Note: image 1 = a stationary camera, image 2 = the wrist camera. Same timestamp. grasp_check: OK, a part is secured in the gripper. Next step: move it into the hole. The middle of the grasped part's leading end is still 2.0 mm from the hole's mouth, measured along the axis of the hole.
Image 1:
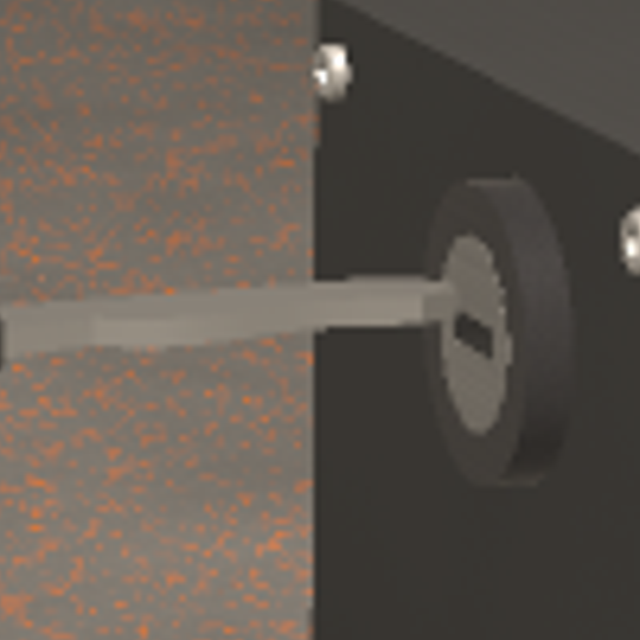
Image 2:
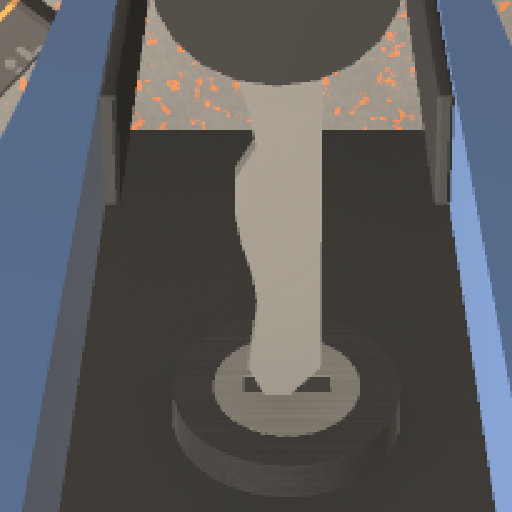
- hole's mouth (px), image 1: [473, 333]
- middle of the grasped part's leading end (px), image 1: [451, 299]
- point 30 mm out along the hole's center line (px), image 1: [59, 365]
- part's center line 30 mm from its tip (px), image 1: [35, 330]
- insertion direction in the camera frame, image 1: [0.92, -0.03, 0.39]
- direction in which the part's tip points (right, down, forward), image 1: [0.92, -0.03, 0.39]
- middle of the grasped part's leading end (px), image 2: [277, 387]
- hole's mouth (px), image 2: [286, 384]
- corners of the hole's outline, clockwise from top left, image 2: [243, 376], [329, 376], [330, 392], [243, 392]
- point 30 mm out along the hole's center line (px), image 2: [287, 107]
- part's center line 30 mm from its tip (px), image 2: [277, 104]
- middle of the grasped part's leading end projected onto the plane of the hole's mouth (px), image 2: [277, 404]
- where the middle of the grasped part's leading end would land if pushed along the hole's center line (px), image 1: [478, 297]
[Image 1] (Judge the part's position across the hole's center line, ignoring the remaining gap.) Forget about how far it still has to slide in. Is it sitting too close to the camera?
Yes
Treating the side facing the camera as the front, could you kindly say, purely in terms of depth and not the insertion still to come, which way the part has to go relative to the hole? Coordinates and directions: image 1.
Toward the back
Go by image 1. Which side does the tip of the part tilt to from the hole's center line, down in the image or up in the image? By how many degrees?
0°
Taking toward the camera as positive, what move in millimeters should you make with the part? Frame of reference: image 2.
-2.8 mm
